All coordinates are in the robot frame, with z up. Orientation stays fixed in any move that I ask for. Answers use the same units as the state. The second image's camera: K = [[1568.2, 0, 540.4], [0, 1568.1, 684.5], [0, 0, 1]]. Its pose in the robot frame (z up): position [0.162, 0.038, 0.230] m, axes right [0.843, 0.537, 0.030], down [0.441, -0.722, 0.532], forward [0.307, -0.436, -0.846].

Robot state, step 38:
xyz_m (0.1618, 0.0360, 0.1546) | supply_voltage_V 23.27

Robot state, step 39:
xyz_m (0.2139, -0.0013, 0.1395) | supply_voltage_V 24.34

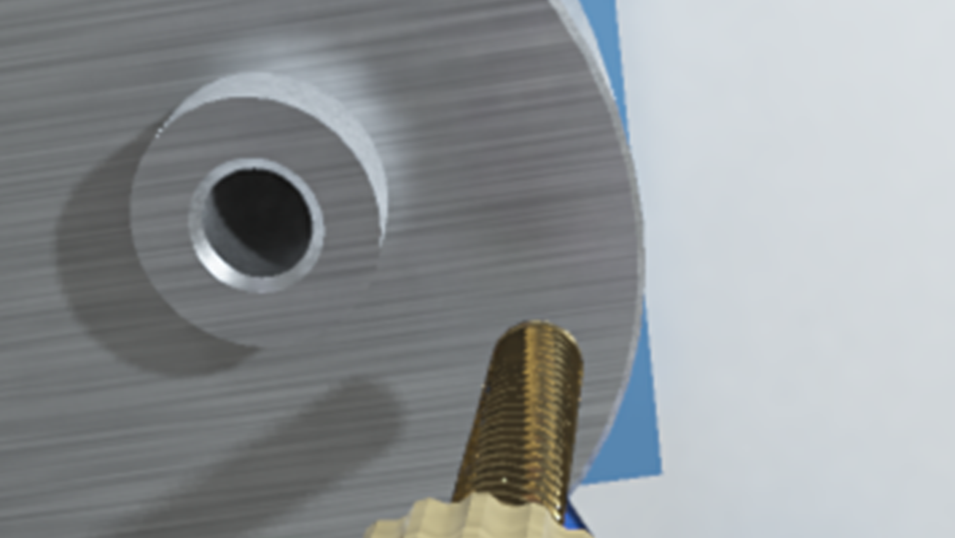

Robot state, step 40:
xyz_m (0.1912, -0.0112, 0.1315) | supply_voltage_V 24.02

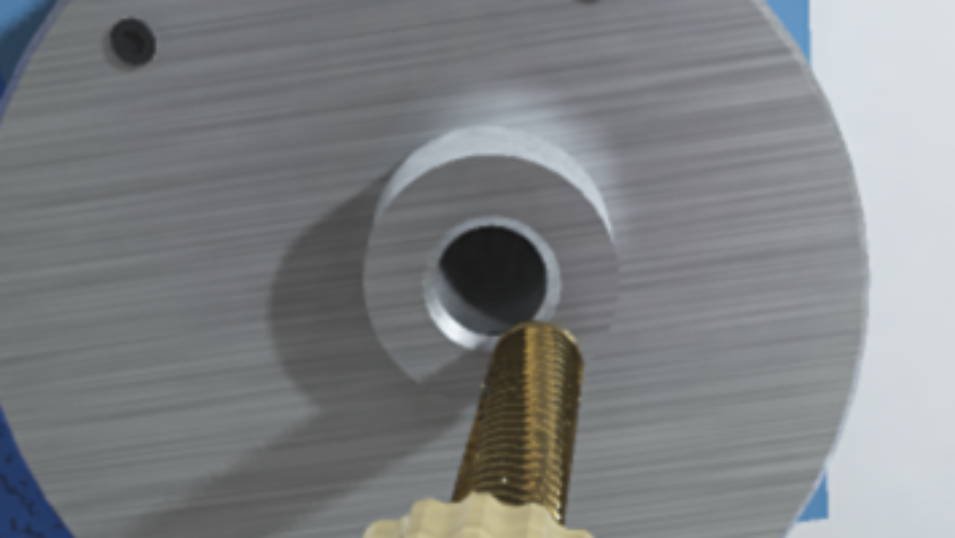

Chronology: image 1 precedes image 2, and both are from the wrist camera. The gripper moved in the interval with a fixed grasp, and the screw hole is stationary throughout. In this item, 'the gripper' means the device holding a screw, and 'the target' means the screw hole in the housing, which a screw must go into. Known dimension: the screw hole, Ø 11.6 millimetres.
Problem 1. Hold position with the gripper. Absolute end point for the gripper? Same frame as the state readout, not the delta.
(0.1912, -0.0112, 0.1315)
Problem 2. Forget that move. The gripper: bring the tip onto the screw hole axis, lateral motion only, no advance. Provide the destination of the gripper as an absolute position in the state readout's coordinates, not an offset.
(0.1829, -0.0068, 0.1315)
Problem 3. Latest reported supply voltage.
24.02 V
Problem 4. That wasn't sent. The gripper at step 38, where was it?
(0.1618, 0.0360, 0.1546)
